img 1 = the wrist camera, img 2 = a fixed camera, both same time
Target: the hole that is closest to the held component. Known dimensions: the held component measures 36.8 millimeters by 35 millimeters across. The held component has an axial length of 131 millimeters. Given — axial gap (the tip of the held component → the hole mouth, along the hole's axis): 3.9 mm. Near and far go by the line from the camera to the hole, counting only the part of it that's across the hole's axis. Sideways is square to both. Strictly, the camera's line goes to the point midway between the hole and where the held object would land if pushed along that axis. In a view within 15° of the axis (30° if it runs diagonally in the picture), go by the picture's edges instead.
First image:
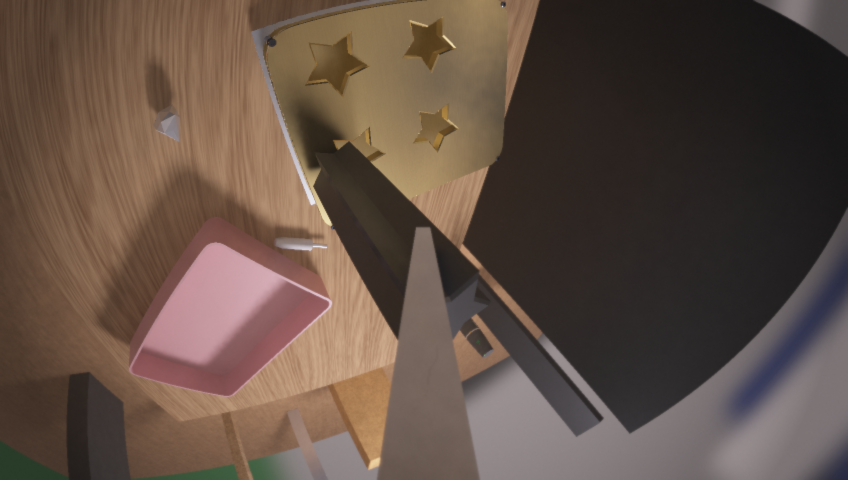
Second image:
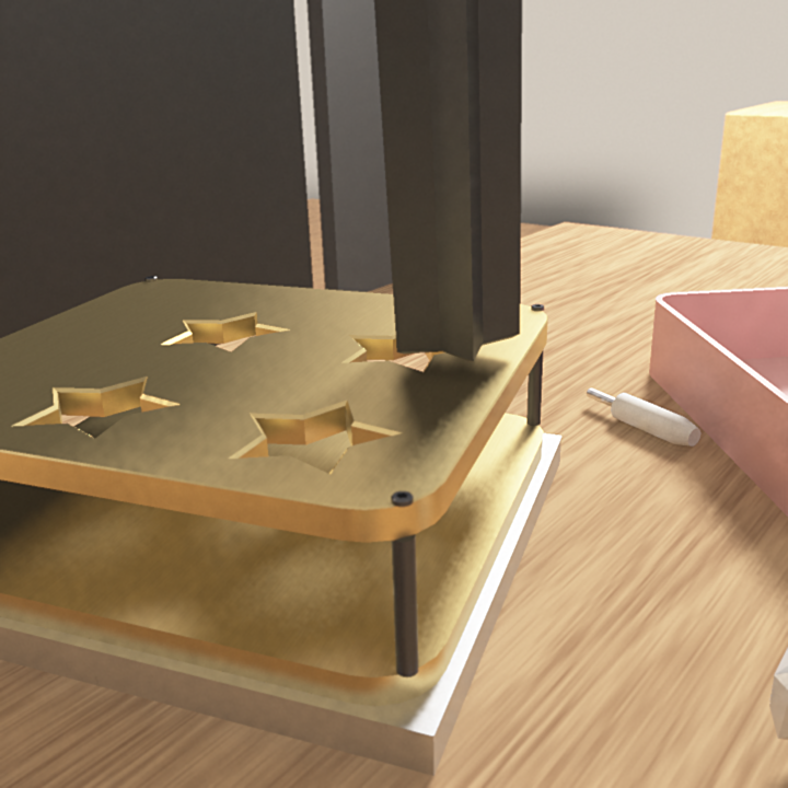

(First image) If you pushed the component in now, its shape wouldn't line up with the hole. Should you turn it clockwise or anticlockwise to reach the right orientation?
Turn it anticlockwise.

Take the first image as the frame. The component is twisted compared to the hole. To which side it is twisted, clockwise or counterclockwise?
Clockwise

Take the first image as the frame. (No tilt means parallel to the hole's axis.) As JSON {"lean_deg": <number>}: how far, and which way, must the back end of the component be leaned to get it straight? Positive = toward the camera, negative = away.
{"lean_deg": -4}

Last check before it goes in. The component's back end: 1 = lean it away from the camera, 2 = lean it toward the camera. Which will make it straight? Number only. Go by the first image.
1
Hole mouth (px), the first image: (357, 155)
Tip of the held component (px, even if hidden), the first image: (336, 167)
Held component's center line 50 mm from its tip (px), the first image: (363, 203)
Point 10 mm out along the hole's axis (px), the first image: (362, 162)
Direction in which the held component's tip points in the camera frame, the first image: [-0.50, -0.55, 0.67]
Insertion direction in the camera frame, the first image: [-0.50, -0.61, 0.62]
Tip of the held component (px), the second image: (453, 339)
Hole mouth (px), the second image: (402, 347)
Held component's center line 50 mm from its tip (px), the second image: (448, 165)
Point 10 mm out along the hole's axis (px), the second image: (401, 315)
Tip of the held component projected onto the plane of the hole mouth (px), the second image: (453, 351)
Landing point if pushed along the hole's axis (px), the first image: (335, 165)

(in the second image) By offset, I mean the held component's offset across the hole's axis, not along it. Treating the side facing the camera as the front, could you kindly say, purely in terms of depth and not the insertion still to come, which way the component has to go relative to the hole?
Toward the back

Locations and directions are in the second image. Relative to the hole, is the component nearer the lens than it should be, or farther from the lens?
Nearer
